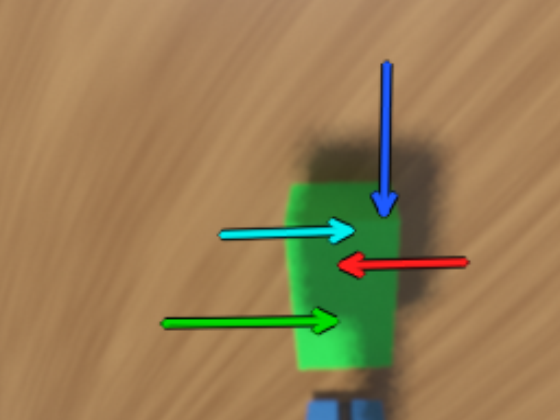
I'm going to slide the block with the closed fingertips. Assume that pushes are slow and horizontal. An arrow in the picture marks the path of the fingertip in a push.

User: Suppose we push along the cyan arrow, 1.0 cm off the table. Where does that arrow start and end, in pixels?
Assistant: From (222, 234) to (349, 230)

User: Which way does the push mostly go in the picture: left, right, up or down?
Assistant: right

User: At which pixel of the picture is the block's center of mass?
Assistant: (343, 278)

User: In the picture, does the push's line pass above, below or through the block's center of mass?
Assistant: Above it

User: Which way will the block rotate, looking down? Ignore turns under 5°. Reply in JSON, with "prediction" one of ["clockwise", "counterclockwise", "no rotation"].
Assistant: {"prediction": "clockwise"}
